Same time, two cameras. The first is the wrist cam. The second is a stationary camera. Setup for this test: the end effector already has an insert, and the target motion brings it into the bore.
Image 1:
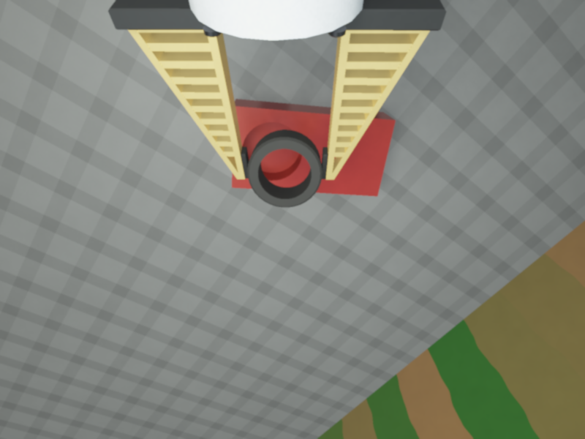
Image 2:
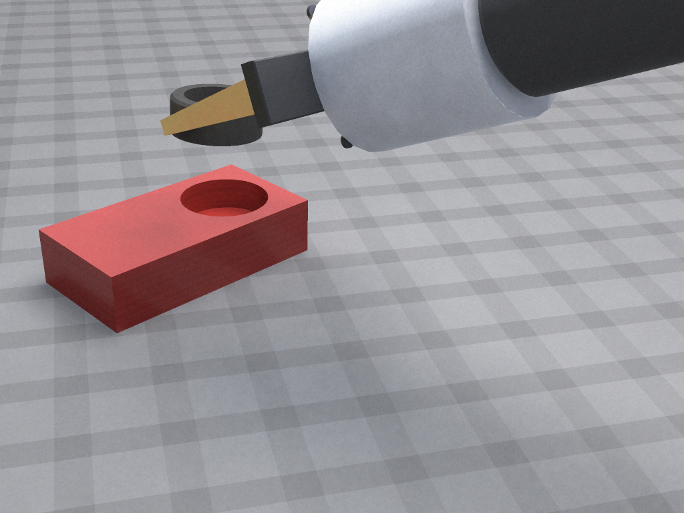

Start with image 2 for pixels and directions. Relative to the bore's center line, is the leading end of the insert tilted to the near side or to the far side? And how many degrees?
Near side, 4 degrees
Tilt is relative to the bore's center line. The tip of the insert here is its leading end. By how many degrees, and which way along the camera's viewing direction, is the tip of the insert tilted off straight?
4° toward the camera
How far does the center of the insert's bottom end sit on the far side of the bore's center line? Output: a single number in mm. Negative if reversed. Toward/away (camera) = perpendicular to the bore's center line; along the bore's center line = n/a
-7
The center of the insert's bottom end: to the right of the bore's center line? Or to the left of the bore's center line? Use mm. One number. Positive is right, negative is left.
-2
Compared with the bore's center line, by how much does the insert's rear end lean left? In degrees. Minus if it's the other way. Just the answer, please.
-4
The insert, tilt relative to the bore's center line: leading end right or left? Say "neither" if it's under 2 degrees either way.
Left
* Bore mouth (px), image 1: (272, 152)
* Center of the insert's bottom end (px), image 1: (285, 164)
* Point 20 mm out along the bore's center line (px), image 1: (272, 164)
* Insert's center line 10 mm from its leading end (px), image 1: (285, 171)
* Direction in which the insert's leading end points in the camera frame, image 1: [0.01, -0.48, 0.88]
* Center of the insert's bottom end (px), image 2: (216, 131)
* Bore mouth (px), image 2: (224, 197)
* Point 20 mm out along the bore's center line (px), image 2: (222, 152)
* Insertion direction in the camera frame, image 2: [-0.03, 0.87, 0.49]
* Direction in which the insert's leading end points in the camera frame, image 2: [-0.08, 0.90, 0.42]
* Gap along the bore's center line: 32 mm
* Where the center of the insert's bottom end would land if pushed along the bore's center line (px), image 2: (219, 204)
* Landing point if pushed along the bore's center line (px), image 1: (283, 146)
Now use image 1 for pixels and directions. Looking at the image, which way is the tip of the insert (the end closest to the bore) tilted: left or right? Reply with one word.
right
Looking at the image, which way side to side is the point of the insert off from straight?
Right
